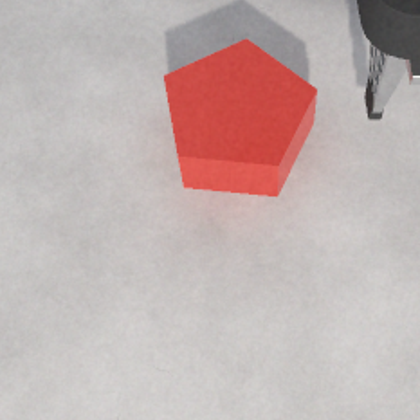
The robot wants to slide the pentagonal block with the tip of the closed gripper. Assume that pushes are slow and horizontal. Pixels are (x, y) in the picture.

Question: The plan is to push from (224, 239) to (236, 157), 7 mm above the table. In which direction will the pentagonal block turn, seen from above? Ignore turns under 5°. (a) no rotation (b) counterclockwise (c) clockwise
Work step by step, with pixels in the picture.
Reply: In the picture, it goes mostly up.
The center of mass is at (237, 120). Projected to the push's height, it's at (238, 130).
The push's line passes through the center of mass.
Pushing up, through the center of mass, slides it with almost no turn.
Answer: a
